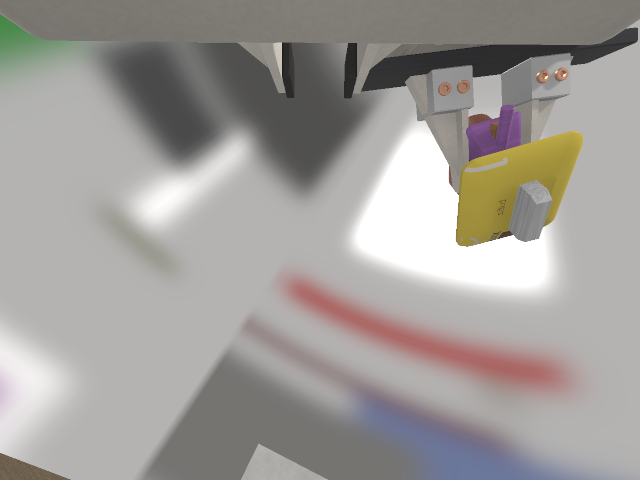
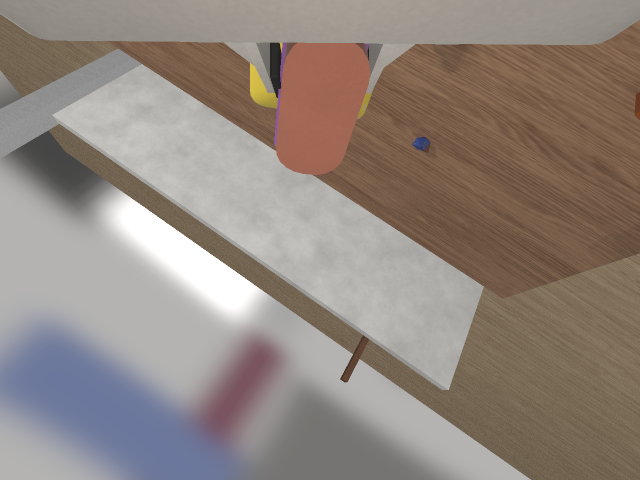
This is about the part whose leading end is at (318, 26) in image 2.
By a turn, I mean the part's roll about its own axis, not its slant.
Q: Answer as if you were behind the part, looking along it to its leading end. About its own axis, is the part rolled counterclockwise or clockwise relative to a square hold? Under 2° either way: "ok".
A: clockwise
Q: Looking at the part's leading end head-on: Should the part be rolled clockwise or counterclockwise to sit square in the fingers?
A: clockwise
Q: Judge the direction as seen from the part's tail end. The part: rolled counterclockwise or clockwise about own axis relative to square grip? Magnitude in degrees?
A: clockwise, 10°
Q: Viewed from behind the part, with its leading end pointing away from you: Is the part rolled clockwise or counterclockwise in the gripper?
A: clockwise
